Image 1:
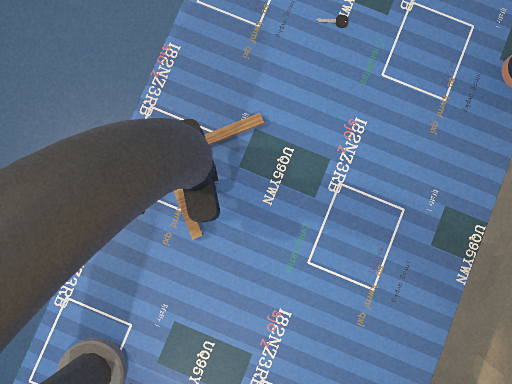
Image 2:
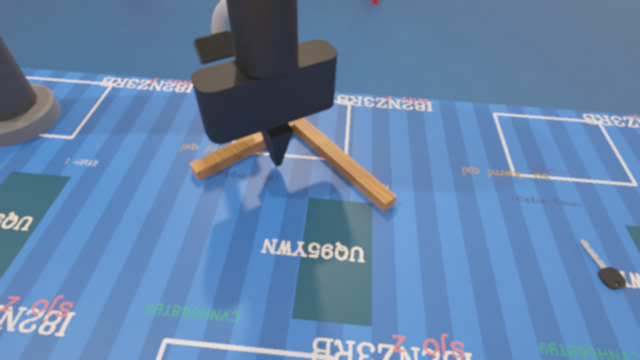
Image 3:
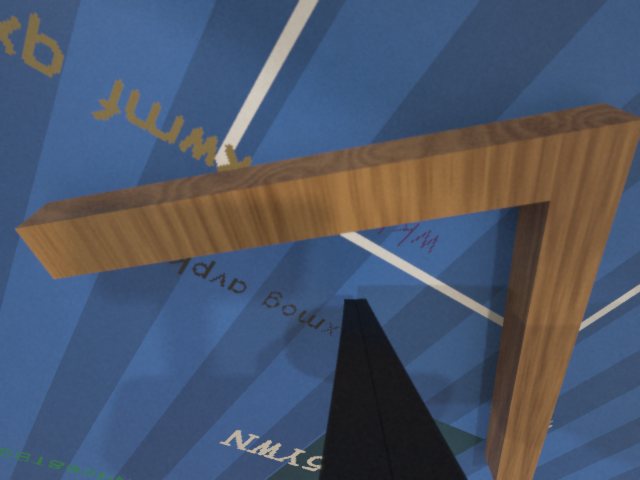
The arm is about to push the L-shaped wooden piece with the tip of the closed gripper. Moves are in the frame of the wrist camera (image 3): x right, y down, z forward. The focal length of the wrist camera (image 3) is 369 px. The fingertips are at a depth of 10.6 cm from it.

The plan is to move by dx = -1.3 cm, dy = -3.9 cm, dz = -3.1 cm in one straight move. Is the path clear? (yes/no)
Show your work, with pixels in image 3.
Path of the gripper's tip: (353, 314) to (302, 150)
Height above the table: 0.7 cm to 1.0 cm
After 2.4 cm, a finger hits the L-shaped wooden piece at (321, 236).
Answer: no
